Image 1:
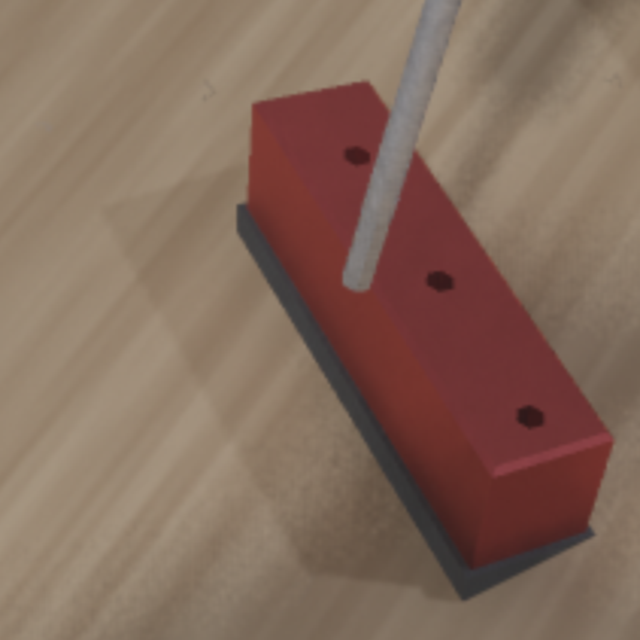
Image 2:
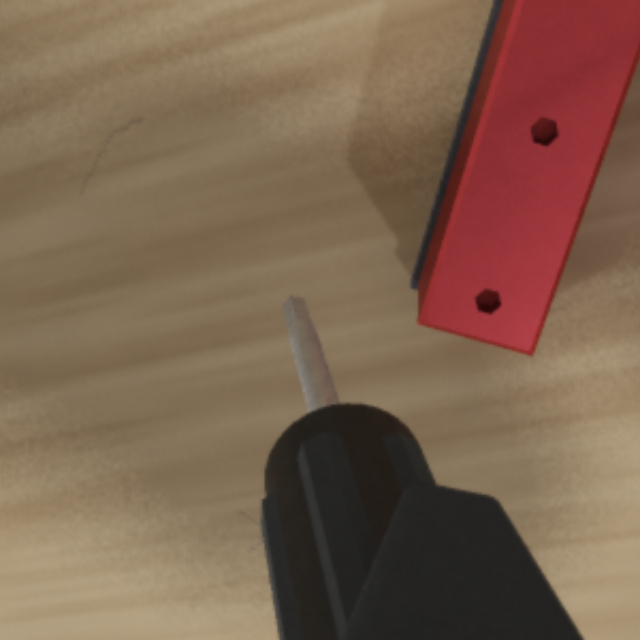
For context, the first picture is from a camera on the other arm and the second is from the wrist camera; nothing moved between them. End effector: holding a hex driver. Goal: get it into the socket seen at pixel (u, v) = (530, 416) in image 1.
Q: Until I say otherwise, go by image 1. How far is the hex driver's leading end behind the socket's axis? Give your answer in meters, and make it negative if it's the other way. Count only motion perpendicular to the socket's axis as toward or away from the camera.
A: -0.0154
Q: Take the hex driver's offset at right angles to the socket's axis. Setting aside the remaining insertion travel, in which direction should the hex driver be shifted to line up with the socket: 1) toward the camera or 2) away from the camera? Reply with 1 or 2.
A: 2
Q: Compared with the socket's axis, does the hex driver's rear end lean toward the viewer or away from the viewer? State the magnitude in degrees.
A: Away, 8°
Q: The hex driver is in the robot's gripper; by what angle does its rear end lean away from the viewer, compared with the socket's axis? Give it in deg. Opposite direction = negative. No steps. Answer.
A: +8
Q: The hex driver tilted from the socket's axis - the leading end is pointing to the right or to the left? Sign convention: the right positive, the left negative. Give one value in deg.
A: -8
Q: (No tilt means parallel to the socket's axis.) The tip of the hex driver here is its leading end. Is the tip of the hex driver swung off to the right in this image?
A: No.
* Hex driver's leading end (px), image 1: [355, 283]
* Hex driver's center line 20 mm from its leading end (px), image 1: [399, 142]
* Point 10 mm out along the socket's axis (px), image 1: [542, 367]
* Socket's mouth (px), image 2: [488, 301]
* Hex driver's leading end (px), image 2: [294, 307]
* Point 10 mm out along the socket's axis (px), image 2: [490, 322]
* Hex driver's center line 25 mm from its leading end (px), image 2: [316, 379]
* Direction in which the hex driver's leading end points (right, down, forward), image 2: [-0.17, -0.48, 0.86]
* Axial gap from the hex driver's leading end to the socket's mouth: 0.0329 m
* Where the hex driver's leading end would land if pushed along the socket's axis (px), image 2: [314, 239]
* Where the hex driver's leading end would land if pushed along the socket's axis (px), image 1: [333, 462]
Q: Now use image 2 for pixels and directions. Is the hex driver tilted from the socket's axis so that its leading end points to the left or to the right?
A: Left
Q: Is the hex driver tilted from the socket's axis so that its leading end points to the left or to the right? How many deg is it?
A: Left, 11°
